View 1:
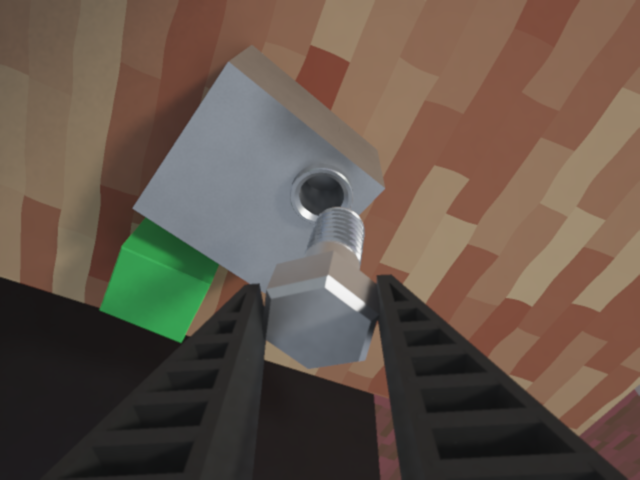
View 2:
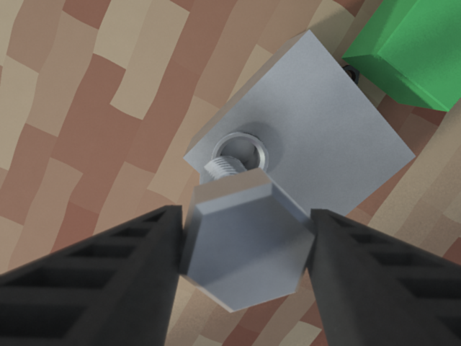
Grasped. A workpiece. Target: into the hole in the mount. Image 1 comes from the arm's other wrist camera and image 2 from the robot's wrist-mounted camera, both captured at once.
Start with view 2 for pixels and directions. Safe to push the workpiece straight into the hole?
No. Tilt the workpiece's tail end 6° left, pivoting on its leading end. Shift the workpiece 8 mm right and 1 mm to the far side. Then slide it straight in.
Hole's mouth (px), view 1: (321, 198)
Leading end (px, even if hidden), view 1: (339, 228)
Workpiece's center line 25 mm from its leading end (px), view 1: (331, 264)
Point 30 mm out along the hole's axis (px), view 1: (318, 231)
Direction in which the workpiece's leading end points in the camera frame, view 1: [0.15, -0.52, 0.84]
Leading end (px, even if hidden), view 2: (223, 178)
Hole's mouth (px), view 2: (240, 160)
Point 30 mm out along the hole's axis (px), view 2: (244, 180)
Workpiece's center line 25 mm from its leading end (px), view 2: (232, 202)
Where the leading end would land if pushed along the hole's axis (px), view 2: (223, 160)
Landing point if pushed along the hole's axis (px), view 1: (339, 197)

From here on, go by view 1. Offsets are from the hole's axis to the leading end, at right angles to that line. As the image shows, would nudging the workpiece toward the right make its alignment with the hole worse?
Yes

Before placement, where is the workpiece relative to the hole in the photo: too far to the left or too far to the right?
It's too far to the right.
